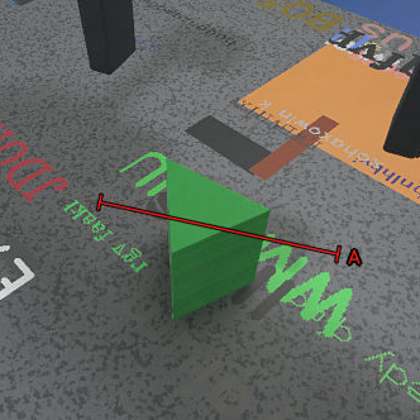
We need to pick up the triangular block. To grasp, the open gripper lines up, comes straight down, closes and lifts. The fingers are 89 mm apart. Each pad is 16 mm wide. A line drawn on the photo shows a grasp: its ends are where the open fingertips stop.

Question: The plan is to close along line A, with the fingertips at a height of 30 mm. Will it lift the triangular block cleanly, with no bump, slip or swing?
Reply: Yes
